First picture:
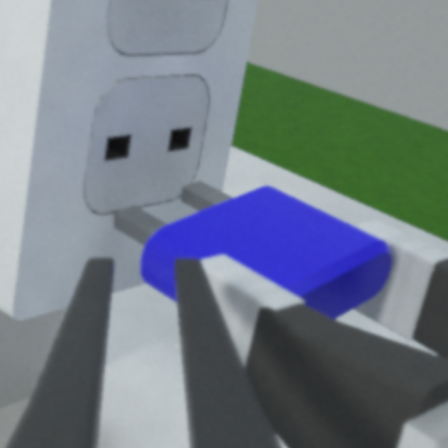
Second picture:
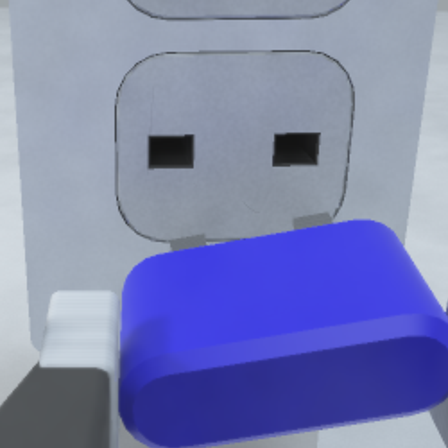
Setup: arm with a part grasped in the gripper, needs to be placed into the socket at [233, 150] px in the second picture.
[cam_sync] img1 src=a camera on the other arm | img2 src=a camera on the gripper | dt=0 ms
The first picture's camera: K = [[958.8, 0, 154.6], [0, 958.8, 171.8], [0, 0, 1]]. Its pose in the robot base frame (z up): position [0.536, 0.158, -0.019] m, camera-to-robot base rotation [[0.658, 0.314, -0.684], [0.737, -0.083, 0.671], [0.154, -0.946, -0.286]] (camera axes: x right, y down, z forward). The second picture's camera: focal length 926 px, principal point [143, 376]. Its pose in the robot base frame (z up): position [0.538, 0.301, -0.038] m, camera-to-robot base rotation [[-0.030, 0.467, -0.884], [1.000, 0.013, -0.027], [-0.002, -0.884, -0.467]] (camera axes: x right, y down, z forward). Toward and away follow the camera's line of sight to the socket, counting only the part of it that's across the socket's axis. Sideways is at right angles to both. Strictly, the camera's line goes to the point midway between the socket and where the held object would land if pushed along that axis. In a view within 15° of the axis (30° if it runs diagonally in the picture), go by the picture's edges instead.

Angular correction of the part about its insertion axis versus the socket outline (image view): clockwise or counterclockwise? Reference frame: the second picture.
clockwise

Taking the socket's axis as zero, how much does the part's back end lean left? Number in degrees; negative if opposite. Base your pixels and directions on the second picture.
5

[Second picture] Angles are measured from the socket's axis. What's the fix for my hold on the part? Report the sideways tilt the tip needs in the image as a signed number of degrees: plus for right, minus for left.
-5°

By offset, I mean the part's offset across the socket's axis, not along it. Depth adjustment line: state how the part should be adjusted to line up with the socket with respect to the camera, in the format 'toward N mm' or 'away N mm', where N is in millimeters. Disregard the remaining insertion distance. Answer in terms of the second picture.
toward 14.3 mm

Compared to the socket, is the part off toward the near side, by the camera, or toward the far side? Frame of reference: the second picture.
Toward the far side, 14.3 mm.

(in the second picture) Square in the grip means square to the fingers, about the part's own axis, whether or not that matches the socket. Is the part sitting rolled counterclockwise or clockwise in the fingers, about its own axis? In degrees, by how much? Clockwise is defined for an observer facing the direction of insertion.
counterclockwise, 11 degrees

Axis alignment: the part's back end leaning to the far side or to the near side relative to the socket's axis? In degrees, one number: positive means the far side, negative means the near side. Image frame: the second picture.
0
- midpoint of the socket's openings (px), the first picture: [150, 143]
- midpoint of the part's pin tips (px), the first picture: [156, 202]
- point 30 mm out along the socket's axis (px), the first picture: [248, 182]
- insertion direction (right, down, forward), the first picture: [-0.73, -0.30, 0.62]
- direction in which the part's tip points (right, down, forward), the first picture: [-0.67, -0.35, 0.65]
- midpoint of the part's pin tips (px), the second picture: [249, 235]
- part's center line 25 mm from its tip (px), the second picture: [265, 295]
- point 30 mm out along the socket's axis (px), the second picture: [265, 202]
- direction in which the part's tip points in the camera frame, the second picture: [0.00, -0.51, 0.86]
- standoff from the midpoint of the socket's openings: 2.4 mm
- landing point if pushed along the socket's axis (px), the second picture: [247, 230]
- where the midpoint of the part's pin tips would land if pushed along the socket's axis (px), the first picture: [149, 199]
